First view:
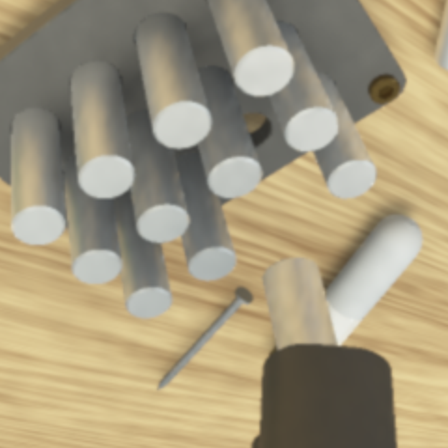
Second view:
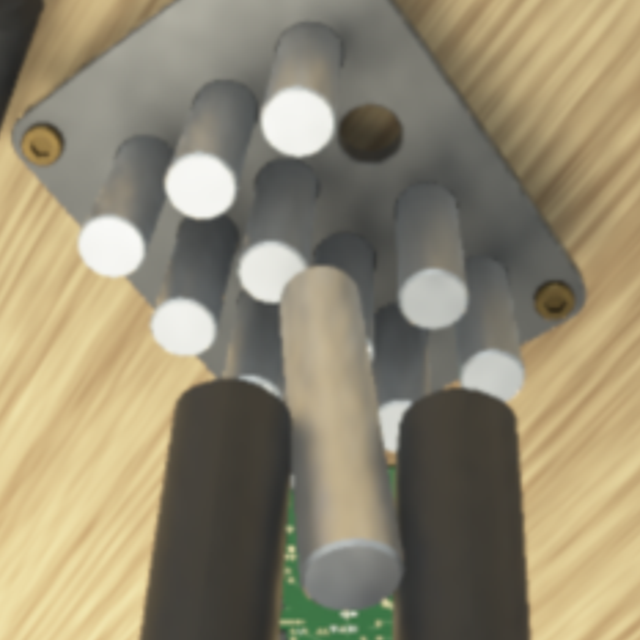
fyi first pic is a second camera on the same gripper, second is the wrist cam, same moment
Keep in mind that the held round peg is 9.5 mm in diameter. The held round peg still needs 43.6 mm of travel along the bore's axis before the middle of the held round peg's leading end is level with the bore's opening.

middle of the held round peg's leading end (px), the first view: (290, 272)
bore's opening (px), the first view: (249, 131)
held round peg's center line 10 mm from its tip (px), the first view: (302, 323)
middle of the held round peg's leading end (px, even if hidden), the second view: (319, 298)
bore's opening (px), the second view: (370, 135)
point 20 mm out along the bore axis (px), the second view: (369, 191)
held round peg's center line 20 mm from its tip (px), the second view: (331, 403)
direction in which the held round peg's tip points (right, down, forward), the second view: [-0.07, -0.60, 0.80]
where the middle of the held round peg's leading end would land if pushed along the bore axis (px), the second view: (332, 152)
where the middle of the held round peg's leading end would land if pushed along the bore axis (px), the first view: (236, 111)
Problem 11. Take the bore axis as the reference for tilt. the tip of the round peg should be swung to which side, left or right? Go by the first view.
left
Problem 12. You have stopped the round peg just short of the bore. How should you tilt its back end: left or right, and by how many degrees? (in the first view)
Right, 4.6°
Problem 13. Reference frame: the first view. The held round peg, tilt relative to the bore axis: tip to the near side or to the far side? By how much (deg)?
near side, 5.2 deg
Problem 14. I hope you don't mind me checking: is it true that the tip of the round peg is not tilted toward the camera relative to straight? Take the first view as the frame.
No
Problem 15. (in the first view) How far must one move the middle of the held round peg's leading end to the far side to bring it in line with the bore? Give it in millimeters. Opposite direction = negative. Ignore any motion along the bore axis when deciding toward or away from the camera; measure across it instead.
6.4
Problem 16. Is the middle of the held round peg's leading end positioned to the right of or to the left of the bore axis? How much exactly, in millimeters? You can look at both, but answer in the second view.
left, 5.6 mm
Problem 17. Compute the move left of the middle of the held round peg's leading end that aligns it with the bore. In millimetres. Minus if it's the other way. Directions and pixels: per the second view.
-5.6
